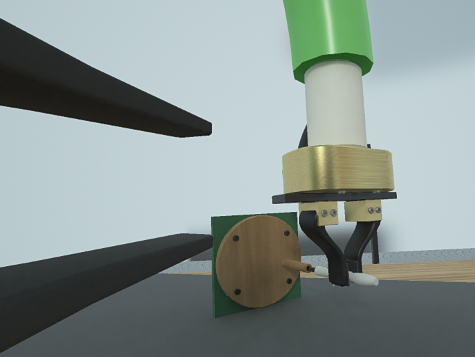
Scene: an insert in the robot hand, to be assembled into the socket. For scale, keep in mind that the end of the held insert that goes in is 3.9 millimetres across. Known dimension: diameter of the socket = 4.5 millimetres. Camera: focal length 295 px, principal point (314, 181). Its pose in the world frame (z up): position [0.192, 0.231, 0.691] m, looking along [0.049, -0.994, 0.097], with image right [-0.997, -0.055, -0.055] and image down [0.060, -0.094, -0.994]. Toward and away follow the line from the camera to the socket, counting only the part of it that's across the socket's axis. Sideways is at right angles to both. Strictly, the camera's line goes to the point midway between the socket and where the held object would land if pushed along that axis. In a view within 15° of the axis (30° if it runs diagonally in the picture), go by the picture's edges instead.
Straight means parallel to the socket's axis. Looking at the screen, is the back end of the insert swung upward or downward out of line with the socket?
upward
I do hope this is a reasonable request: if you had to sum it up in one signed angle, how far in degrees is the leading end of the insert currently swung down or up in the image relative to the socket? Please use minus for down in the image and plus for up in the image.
-1.7°
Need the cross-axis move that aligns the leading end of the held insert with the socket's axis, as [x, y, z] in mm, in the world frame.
[-1.3, -1.0, -0.4]
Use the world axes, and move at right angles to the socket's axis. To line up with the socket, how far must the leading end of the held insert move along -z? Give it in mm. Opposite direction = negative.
0.4
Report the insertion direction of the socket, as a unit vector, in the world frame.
[0.61, -0.80, 0.00]
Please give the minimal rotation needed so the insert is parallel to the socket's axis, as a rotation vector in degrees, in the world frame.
[0, 0, -5]
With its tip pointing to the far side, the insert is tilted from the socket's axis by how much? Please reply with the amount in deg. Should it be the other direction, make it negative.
-4.2
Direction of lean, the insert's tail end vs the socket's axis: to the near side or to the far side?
Far side
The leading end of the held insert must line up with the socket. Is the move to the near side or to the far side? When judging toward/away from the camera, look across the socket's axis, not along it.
Far side
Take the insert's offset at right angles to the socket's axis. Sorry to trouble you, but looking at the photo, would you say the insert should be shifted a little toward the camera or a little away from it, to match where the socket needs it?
away
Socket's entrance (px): (308, 268)
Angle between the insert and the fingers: 89.9 degrees
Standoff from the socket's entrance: 5.0 mm
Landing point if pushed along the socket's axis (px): (307, 268)
